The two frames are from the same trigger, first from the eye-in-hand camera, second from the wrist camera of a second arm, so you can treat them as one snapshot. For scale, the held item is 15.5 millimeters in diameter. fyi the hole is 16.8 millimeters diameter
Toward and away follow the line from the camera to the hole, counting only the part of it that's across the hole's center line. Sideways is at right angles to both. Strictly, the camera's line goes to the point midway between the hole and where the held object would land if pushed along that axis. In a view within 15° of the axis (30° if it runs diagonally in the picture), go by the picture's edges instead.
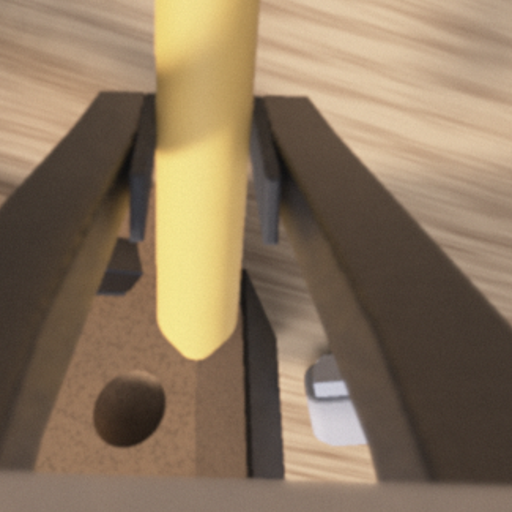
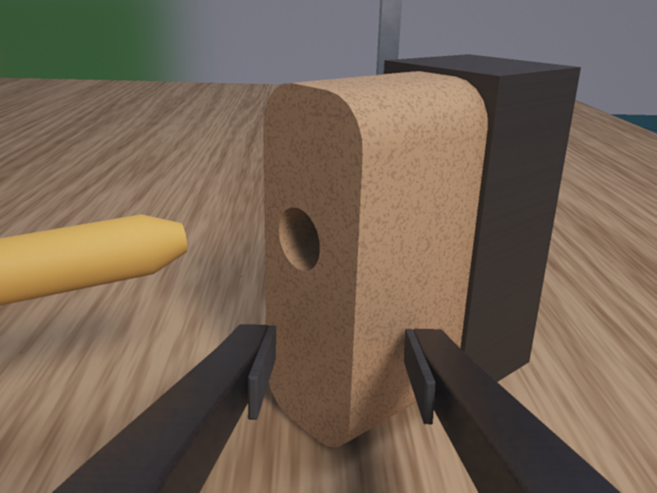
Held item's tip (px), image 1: [196, 341]
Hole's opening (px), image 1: [129, 408]
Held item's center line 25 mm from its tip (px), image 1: [199, 263]
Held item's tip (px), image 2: [183, 237]
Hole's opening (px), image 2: [298, 239]
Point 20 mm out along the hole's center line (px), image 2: [232, 258]
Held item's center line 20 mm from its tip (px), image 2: [103, 252]
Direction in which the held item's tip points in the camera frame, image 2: [0.91, -0.19, 0.36]
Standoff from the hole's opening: 21.2 mm
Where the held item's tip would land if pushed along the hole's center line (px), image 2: [251, 220]
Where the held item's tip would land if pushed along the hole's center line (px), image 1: [223, 391]
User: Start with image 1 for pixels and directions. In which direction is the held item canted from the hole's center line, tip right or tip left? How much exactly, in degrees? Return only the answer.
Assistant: 16 degrees left
